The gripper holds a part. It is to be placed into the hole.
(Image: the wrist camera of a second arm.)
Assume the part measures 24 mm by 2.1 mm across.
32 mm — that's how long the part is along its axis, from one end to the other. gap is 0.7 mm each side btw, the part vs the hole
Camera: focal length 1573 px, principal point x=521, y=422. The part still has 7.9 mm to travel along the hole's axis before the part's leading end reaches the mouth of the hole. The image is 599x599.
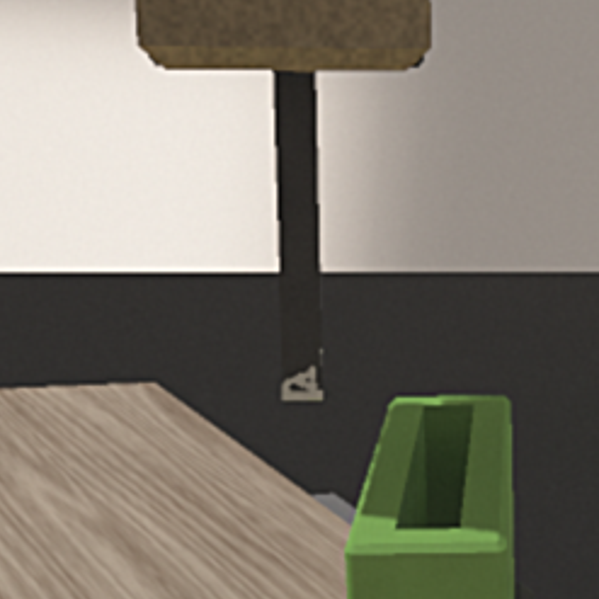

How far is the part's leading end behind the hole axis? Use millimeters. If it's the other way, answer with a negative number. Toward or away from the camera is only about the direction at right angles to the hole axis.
3
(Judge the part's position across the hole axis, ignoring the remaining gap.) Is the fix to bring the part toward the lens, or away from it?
Toward the lens, 3 mm.
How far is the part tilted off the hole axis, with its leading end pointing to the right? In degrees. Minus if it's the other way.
-2
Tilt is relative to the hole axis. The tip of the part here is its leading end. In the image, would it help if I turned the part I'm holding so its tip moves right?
Yes
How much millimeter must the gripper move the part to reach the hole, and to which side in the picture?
8 mm to the right
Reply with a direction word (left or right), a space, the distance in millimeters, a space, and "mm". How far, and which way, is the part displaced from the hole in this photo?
left 8 mm
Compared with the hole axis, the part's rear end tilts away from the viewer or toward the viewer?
Toward
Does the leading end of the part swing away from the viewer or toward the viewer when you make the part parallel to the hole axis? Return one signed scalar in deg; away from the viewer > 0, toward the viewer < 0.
-9
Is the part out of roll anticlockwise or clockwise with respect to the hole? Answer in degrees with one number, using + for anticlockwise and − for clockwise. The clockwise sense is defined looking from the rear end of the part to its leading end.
7
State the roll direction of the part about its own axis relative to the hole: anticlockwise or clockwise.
Anticlockwise
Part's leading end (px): x=304, y=323
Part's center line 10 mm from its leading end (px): x=299, y=161
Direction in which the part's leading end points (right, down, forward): [-0.03, 0.91, 0.41]
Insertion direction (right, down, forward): [0.02, 0.96, 0.27]
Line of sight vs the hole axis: 73°
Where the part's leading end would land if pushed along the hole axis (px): x=310, y=448
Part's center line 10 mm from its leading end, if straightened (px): x=295, y=156
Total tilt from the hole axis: 9°
